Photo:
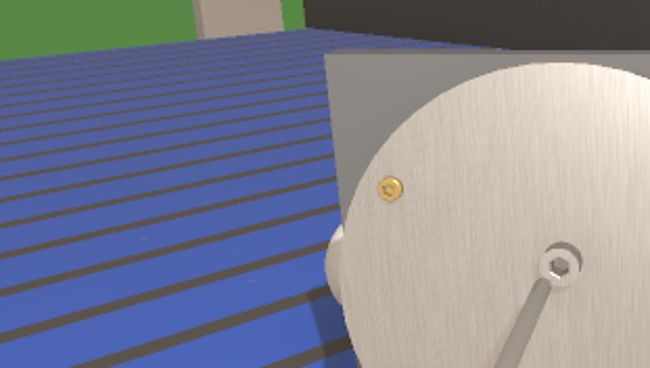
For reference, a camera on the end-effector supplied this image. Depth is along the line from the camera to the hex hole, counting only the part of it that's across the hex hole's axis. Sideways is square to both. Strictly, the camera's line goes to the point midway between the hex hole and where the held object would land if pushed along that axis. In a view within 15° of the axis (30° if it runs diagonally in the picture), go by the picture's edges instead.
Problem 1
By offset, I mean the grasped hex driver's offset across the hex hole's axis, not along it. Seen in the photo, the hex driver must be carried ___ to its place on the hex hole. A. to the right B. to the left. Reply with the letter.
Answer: A

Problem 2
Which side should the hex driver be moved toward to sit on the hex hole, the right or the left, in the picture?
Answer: right

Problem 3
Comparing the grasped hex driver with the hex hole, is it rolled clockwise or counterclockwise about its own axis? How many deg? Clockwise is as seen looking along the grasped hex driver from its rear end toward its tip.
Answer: Unclear from this view: somewhere between 16° clockwise and 15° counterclockwise. A closer look or another angle would help.

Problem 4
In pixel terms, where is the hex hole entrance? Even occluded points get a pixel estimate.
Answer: (559, 267)

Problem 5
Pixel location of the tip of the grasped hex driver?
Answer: (543, 284)

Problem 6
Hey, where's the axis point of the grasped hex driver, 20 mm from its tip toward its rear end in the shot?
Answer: (528, 316)

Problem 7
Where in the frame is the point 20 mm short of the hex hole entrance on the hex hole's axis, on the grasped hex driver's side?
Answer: (543, 296)

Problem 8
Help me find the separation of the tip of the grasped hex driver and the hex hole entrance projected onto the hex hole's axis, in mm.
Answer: 13 mm

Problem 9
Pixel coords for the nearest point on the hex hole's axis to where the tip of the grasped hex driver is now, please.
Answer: (549, 285)

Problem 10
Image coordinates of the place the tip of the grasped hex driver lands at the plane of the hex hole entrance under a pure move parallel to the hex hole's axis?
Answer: (553, 267)

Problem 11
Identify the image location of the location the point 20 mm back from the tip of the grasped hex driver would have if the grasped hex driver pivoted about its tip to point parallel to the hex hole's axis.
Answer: (525, 316)
